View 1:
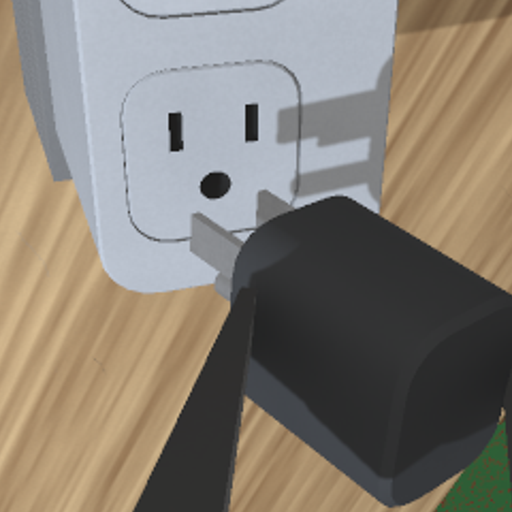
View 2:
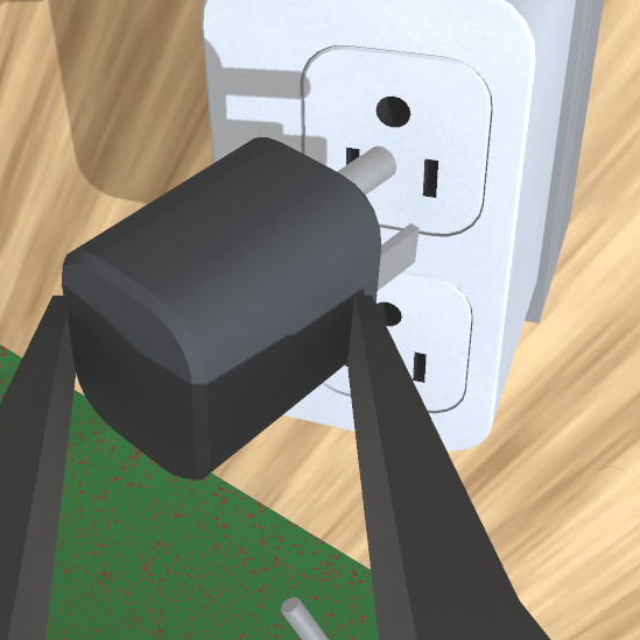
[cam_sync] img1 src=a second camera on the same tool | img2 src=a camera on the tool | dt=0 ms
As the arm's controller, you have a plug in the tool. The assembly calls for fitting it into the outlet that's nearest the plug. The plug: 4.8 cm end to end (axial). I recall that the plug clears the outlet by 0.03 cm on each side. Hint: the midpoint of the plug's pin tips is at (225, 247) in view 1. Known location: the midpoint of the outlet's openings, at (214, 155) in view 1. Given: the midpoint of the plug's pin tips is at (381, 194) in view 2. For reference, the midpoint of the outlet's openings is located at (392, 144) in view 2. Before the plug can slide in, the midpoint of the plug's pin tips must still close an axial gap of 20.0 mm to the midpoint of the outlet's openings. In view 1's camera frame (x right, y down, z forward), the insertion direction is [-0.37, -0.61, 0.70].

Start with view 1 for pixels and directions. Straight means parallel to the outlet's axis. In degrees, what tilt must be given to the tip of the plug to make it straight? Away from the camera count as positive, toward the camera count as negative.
+8.4°

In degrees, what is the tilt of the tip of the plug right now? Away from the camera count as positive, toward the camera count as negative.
-8.4°

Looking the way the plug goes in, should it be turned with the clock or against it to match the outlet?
Against it

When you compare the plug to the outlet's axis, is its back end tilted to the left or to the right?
right

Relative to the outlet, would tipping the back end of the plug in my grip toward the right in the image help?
No

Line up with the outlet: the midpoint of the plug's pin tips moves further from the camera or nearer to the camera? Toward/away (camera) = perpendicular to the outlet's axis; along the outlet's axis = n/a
nearer

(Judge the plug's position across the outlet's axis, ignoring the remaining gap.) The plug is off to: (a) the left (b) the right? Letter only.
a
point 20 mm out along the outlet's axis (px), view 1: (249, 219)
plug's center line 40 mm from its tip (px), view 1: (411, 376)
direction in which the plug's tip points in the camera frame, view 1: [-0.71, -0.48, 0.52]
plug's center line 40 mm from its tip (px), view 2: (178, 338)
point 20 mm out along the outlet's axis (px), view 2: (355, 216)
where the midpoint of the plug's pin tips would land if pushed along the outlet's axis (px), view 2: (417, 123)
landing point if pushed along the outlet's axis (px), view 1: (192, 181)

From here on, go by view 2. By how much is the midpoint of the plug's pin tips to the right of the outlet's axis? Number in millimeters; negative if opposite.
2.0

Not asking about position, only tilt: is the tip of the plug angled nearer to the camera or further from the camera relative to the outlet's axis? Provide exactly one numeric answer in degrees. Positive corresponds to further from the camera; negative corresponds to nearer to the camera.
-9.5
